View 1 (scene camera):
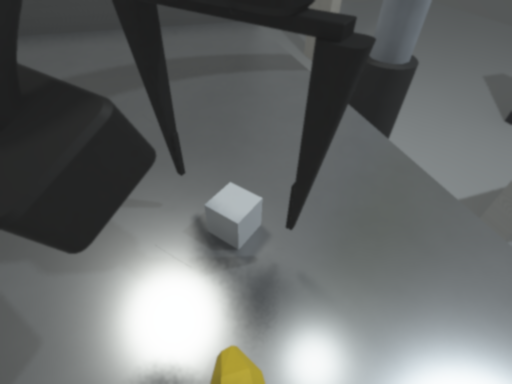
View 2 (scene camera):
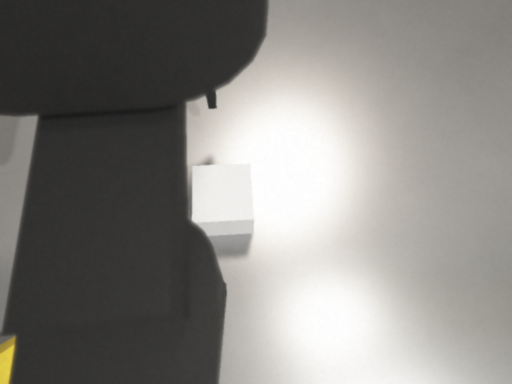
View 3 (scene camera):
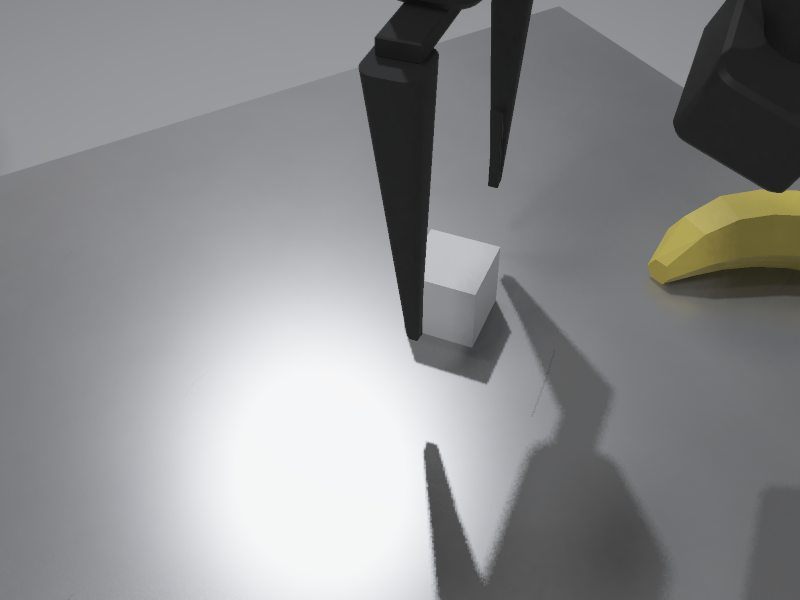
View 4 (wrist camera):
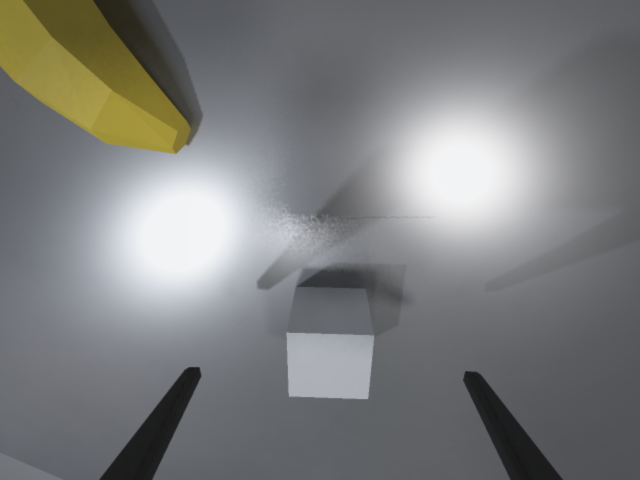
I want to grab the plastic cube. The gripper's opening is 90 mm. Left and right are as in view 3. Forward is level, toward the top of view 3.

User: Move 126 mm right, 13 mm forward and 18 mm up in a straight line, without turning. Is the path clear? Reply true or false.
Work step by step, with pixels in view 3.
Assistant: Path of the gripper's tip: (458, 253) to (782, 191)
Height above the table: 35 mm to 53 mm
Nothing is in the way.
Answer: true
